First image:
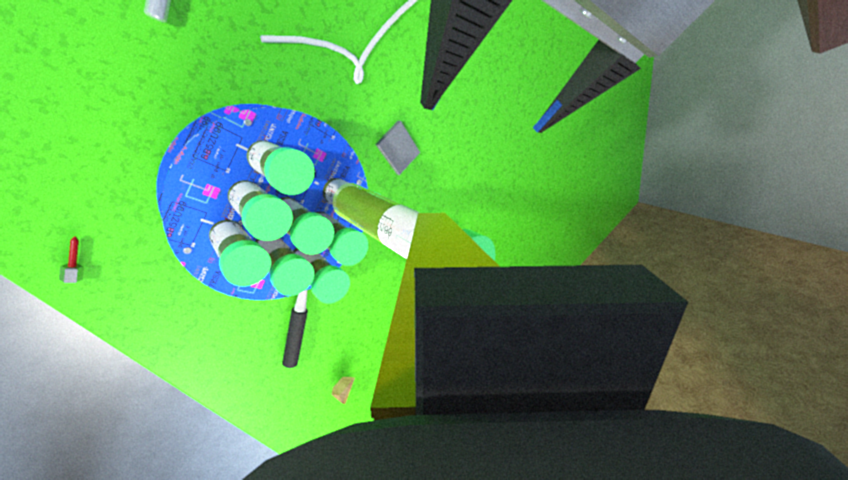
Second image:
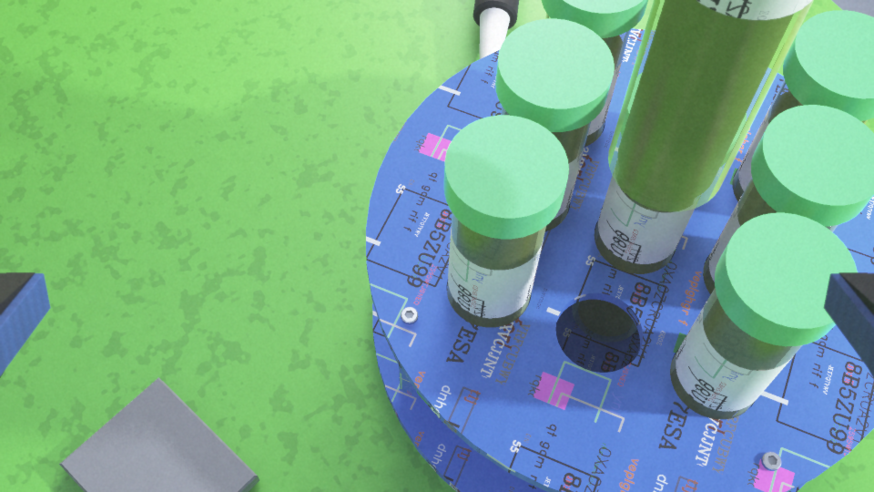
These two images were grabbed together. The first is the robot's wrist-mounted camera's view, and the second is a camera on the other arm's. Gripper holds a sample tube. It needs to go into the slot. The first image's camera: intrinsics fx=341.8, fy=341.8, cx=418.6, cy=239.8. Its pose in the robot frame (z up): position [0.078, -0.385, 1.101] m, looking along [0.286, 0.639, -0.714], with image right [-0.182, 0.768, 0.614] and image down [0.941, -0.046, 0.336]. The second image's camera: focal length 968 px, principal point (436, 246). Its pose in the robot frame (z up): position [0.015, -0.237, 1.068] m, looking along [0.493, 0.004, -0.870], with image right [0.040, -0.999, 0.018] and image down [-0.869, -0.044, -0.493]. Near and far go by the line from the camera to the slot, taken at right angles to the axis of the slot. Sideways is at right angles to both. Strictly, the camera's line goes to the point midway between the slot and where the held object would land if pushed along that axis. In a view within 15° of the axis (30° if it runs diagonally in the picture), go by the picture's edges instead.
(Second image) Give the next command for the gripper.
It's lined up and straight, so guide it straight in.
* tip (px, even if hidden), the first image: (348, 200)
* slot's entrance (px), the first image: (302, 175)
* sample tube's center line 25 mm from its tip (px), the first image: (369, 211)
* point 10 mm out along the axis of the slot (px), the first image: (307, 177)
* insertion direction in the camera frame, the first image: [-0.61, -0.34, 0.71]
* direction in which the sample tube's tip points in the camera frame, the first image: [-0.61, -0.34, 0.71]
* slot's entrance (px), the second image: (599, 331)
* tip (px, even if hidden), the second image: (665, 165)
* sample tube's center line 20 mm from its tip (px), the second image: (690, 101)
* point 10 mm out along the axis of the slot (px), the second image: (605, 315)
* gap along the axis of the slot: 78.4 mm
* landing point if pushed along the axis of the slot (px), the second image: (599, 331)
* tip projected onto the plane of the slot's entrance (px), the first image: (302, 175)
